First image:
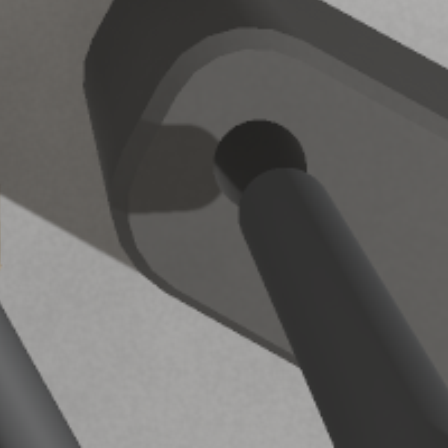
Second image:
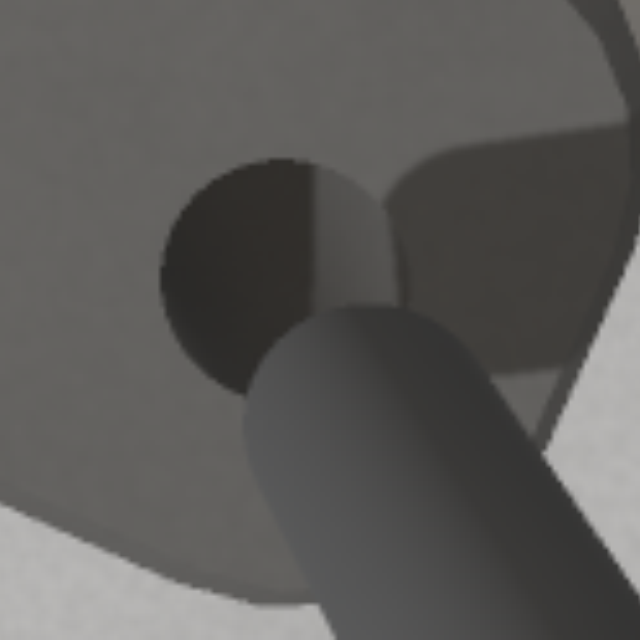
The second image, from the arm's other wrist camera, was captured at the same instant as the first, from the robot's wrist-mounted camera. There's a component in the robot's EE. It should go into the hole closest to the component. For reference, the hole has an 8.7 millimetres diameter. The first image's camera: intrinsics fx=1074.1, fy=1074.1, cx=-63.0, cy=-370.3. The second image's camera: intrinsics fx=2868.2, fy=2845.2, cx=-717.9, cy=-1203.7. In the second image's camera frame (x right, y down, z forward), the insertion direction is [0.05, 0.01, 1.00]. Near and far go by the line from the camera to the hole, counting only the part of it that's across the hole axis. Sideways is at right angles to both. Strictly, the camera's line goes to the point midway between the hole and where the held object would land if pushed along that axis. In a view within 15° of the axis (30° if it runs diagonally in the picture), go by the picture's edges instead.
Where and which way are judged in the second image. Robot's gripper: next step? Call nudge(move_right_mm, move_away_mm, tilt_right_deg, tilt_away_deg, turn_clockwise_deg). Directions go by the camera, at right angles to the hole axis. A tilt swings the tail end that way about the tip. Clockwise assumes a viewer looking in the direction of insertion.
nudge(0.0, -0.2, 0, 0, 0)
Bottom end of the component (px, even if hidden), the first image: [282, 208]
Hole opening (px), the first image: [259, 165]
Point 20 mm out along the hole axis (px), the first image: [327, 296]
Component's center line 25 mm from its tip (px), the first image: [391, 418]
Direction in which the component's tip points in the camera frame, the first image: [0.04, 0.01, 1.00]
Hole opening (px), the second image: [285, 281]
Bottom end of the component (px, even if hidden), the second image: [361, 411]
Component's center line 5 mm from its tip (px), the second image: [415, 502]
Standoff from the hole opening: 7.9 mm
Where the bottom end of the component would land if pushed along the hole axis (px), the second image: [287, 286]
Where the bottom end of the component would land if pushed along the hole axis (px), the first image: [259, 164]
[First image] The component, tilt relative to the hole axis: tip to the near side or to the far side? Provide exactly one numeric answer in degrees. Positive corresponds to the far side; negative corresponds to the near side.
0
